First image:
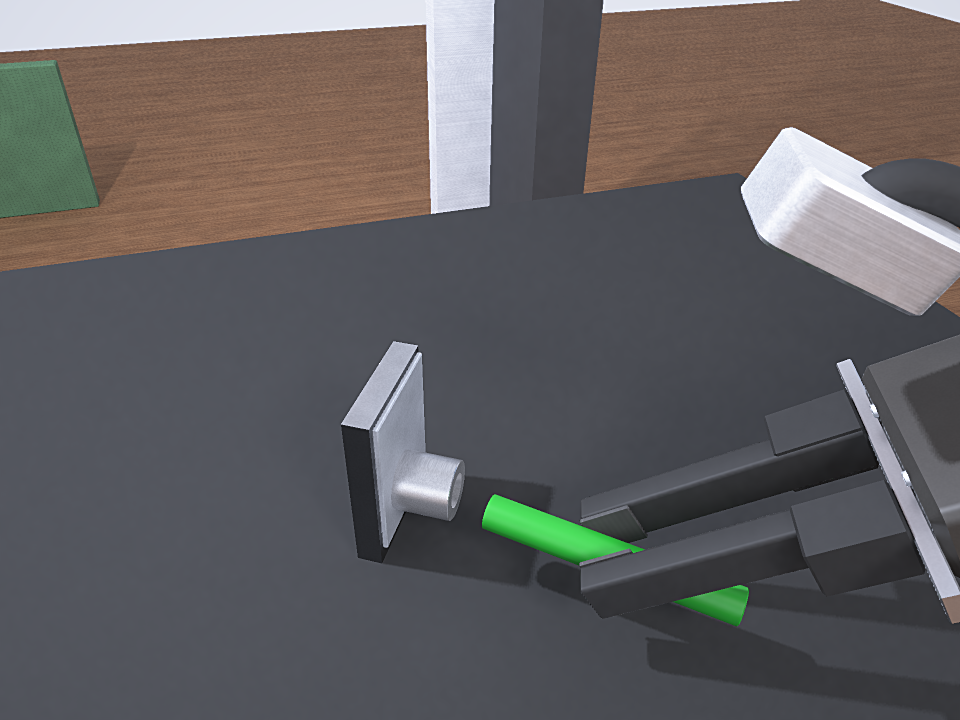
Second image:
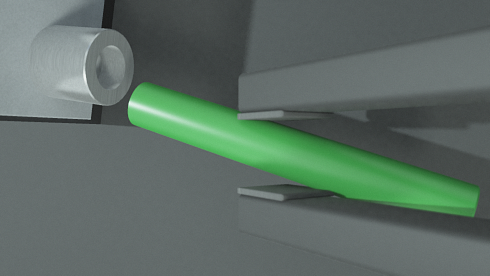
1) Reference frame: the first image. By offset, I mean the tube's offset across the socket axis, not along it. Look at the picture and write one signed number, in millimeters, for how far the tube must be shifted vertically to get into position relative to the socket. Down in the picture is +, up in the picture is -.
-6 mm

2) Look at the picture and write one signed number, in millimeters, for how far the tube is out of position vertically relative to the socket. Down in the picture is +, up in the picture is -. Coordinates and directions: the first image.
+6 mm

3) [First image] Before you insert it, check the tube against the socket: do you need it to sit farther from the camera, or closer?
Farther

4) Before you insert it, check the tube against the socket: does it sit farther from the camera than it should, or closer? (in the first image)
Closer

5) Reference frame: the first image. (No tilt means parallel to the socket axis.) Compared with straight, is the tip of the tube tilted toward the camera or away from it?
The tip is tilted 4° away from the camera.

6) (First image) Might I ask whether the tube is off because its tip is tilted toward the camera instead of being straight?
No

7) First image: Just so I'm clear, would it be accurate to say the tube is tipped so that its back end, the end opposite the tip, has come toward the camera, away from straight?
Yes

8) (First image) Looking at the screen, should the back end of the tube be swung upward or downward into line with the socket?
upward

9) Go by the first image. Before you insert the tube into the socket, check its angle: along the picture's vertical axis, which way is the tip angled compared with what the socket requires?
Up

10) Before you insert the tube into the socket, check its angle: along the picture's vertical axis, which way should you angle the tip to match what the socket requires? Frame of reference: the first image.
Down
